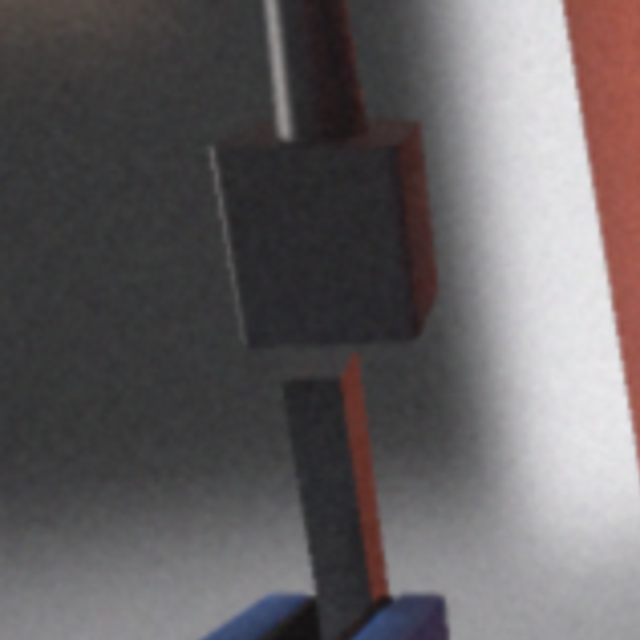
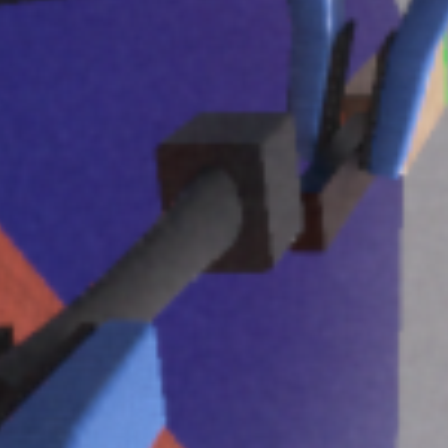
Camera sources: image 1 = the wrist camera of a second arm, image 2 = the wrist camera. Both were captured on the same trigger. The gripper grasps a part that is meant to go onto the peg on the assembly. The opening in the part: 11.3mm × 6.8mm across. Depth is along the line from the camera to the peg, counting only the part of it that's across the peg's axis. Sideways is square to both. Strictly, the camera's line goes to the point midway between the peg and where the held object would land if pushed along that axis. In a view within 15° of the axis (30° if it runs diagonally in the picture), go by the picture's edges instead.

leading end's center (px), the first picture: [349, 317]
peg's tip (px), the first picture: [320, 364]
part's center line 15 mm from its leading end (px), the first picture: [328, 167]
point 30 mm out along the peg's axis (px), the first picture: [279, 85]
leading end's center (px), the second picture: [250, 172]
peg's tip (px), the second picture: [305, 223]
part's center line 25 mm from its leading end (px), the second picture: [199, 223]
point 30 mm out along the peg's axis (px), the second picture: [255, 290]
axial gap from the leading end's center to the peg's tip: 8.3 mm
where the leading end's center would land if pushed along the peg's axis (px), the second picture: [264, 157]
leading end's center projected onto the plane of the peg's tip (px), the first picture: [359, 395]
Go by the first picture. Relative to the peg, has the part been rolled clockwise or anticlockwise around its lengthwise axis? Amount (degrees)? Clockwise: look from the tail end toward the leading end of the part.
0 degrees
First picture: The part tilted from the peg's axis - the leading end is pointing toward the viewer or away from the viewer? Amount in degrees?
0 degrees
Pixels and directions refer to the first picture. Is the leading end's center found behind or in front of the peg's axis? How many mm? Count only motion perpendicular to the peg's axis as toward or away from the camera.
in front, 12.6 mm
